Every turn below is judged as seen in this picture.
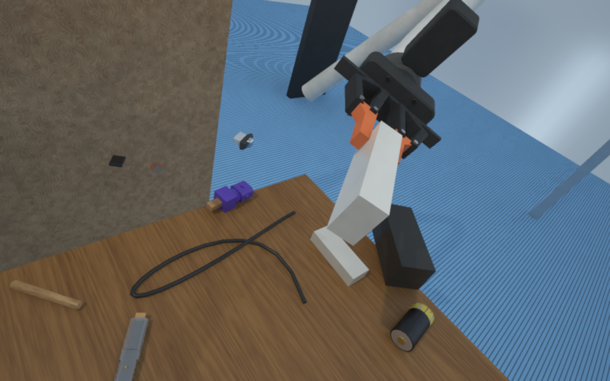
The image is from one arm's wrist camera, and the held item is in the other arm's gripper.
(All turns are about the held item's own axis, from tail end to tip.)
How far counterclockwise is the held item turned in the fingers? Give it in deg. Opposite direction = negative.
4
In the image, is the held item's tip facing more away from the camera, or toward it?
toward
